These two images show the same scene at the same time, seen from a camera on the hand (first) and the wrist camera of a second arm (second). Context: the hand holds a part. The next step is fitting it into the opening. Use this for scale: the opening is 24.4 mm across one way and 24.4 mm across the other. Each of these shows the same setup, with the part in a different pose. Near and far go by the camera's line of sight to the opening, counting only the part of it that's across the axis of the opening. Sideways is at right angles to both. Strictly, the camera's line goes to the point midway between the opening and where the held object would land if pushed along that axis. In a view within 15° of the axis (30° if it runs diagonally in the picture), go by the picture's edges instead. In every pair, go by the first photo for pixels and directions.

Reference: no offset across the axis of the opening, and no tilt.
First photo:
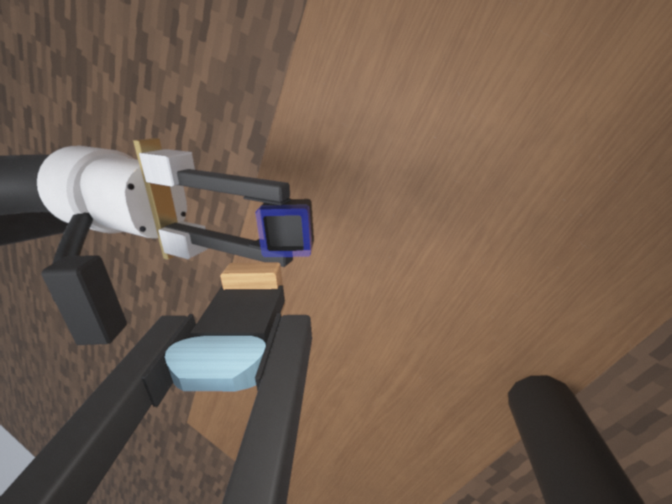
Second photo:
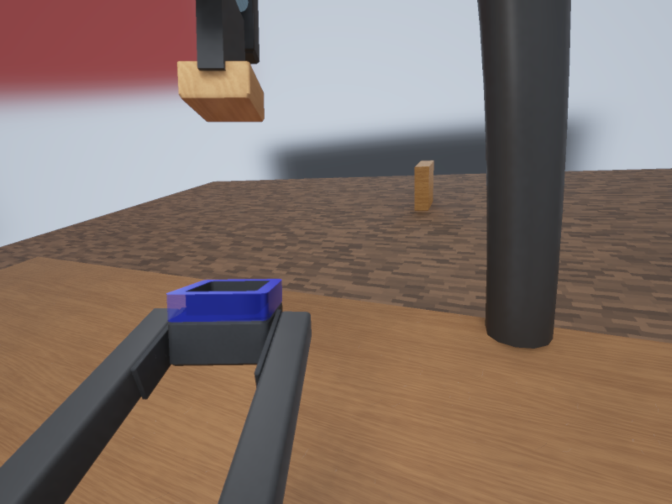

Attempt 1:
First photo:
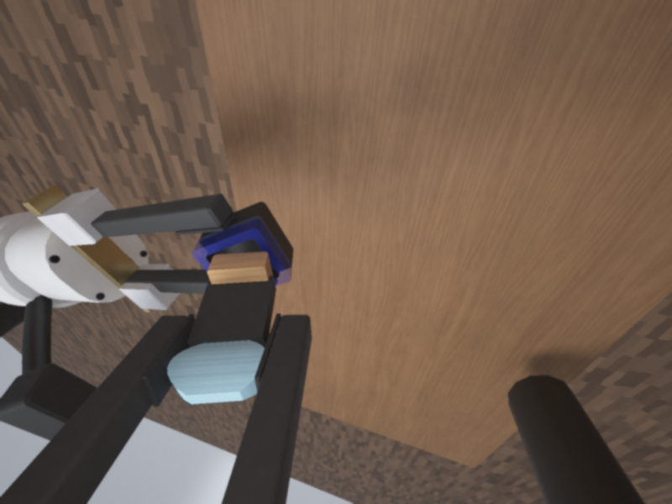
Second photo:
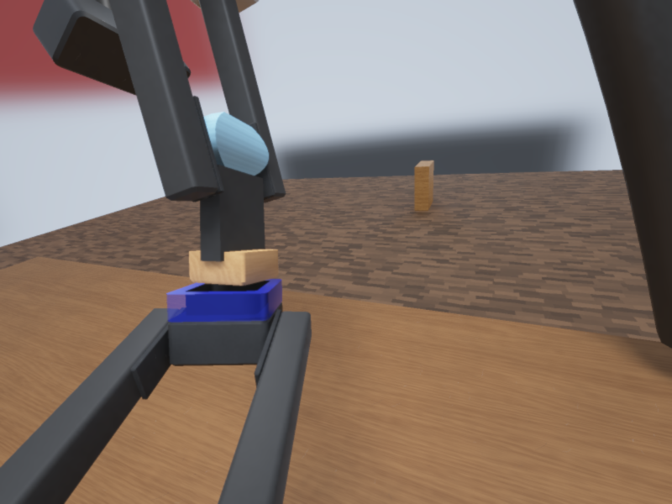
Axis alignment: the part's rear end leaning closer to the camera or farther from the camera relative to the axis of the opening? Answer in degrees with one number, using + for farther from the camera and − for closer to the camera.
0
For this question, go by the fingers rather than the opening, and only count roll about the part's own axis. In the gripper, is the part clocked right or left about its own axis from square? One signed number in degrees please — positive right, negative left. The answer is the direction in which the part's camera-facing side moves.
1
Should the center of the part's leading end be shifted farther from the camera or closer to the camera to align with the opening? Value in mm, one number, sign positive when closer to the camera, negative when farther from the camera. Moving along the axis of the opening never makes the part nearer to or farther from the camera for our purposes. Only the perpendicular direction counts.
0.7
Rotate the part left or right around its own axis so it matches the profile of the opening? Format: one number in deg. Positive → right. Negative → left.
-20
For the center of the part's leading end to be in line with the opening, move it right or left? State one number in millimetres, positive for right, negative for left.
-1.7

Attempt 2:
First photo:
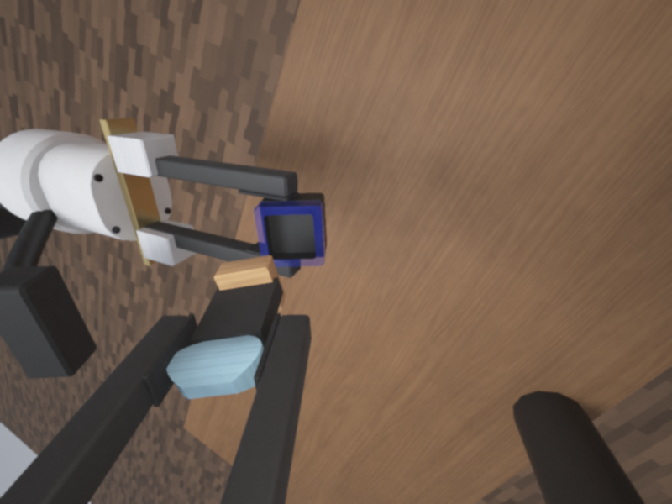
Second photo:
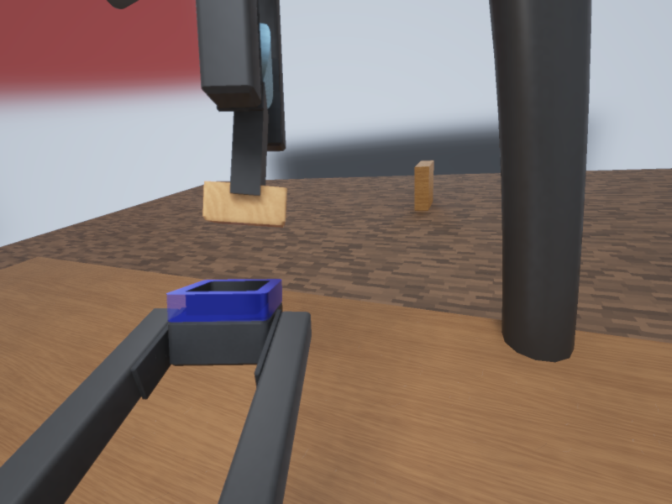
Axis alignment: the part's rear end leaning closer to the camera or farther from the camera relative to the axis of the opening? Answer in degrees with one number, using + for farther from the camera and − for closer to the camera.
3
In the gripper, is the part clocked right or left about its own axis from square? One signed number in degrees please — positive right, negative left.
-9
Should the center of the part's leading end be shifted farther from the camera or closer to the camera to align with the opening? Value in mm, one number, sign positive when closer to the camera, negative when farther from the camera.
15.9
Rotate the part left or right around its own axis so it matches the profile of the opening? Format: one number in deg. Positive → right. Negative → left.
9
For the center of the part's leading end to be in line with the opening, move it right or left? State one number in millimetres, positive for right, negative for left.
7.1

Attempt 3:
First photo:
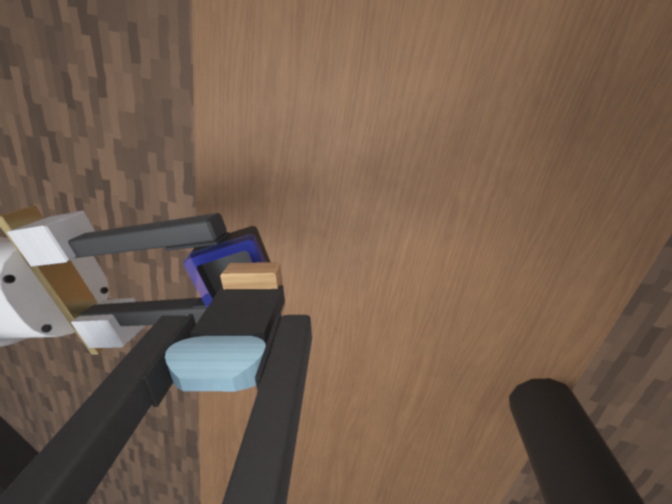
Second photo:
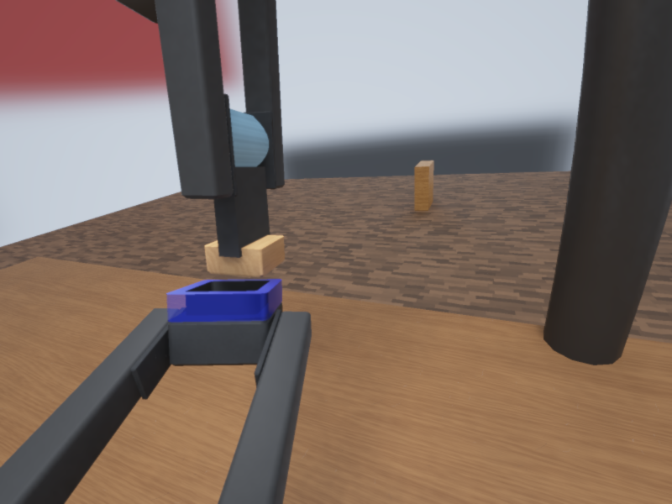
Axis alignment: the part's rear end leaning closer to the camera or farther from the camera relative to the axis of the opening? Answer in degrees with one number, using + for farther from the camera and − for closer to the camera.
7
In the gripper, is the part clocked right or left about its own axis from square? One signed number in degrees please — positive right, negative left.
0
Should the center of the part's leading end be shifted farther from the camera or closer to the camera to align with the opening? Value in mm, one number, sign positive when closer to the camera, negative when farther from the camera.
-3.6
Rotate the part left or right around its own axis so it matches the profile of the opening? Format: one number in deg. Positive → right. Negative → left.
-13
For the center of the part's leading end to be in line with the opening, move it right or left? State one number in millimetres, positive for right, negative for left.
-12.1
